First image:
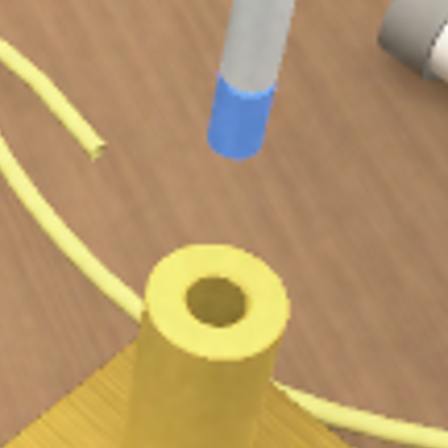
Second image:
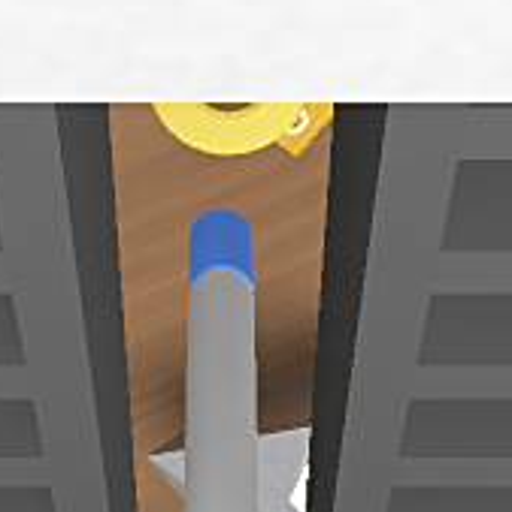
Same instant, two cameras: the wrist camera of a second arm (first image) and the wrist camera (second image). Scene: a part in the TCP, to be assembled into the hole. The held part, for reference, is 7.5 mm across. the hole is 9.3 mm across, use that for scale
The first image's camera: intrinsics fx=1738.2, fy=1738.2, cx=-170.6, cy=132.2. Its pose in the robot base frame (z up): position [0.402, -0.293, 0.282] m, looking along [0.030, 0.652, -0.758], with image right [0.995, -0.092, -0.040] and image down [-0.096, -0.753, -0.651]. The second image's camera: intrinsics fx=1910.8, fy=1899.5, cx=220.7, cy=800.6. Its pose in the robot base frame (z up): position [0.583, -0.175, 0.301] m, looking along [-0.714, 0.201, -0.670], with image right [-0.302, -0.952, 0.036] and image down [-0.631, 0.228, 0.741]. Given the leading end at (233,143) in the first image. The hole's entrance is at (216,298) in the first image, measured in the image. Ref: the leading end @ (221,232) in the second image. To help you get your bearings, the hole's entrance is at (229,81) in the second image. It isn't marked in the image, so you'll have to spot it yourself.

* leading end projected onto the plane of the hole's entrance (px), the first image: (203,284)
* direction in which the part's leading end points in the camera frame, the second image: [0.00, -0.74, 0.67]
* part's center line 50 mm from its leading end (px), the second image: (221,496)
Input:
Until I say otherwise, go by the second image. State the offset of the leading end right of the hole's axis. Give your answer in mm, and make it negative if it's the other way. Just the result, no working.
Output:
-2.4
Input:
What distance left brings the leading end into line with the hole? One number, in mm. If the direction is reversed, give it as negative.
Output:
-2.4
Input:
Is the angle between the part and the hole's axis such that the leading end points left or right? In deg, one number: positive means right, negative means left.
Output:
+2
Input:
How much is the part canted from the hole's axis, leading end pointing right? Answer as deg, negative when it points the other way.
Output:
+2
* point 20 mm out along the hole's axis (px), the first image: (235,217)
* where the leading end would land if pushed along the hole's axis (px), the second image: (212,97)
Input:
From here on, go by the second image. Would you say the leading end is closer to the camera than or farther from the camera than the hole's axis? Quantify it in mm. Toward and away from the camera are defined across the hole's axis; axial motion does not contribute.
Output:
farther, 2.0 mm
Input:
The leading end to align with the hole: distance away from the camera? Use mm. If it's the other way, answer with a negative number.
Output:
-2.0
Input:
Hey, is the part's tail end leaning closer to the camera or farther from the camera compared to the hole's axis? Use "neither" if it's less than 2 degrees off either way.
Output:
neither
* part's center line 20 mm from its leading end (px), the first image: (255,39)
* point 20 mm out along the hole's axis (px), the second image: (235,160)
